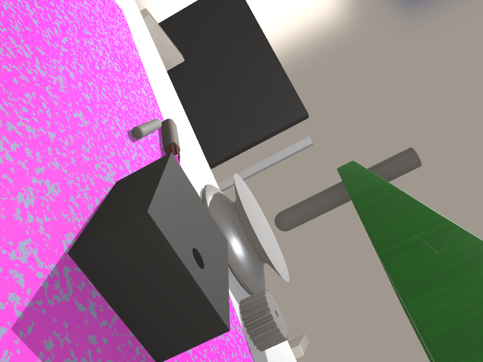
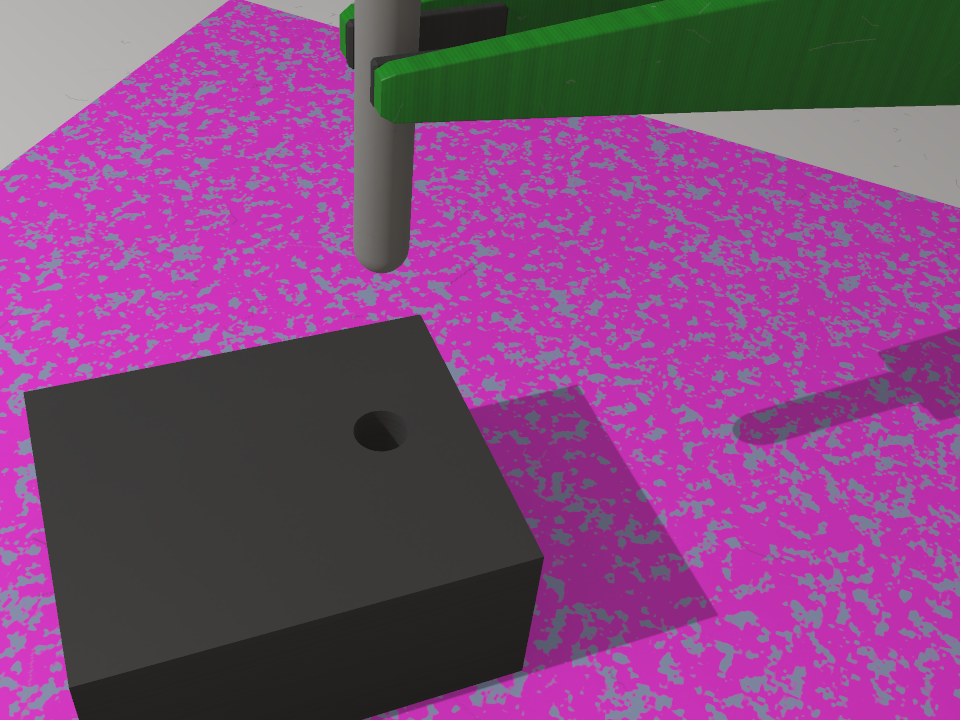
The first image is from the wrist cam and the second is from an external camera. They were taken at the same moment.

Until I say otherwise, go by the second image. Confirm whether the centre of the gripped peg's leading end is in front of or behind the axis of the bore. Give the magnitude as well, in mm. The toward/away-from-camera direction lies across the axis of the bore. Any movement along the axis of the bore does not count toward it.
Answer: behind, 2.2 mm
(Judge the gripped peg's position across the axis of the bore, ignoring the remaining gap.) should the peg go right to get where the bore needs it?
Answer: yes
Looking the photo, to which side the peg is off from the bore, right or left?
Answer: Left
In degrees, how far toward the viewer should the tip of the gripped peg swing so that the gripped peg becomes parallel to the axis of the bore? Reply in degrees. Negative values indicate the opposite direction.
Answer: 0
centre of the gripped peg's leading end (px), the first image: x=275, y=225
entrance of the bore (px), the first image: x=198, y=258
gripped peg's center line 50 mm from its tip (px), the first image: x=384, y=171
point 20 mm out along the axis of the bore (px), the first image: x=238, y=238
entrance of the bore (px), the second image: x=381, y=430
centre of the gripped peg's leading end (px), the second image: x=381, y=266
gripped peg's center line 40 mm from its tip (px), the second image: x=386, y=41
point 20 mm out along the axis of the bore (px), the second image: x=383, y=351
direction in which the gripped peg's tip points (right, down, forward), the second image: [-0.08, 0.72, 0.69]
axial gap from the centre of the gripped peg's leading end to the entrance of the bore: 36.7 mm
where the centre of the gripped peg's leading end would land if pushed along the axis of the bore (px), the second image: x=377, y=421
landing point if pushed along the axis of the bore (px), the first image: x=201, y=262
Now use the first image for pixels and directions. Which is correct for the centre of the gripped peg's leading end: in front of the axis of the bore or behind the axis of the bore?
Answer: behind
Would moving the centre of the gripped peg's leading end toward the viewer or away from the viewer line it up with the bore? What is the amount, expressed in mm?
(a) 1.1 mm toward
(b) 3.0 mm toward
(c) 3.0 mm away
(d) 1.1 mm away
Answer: a
